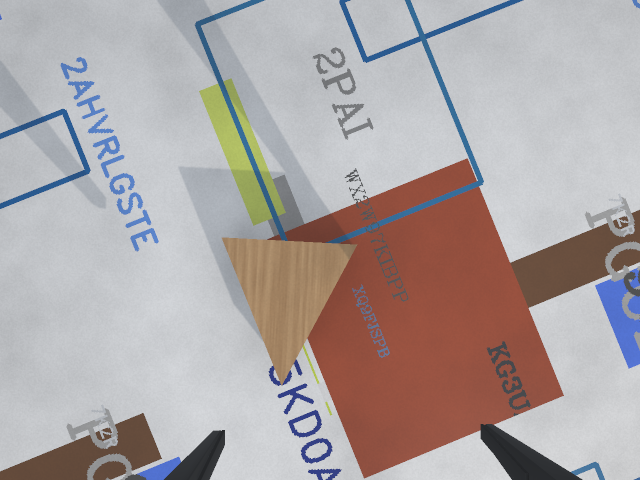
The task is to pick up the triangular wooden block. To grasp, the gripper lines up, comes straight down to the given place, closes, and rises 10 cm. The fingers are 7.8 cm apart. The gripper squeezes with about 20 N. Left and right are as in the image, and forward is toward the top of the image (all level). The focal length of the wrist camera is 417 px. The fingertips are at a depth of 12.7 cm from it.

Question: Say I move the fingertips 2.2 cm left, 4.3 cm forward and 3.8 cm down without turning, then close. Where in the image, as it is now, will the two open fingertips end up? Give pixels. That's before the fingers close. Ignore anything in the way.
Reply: (189, 284) and (386, 280)

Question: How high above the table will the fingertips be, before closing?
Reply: 1.2 cm

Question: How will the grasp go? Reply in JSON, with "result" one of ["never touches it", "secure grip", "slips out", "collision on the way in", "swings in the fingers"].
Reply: {"result": "secure grip"}
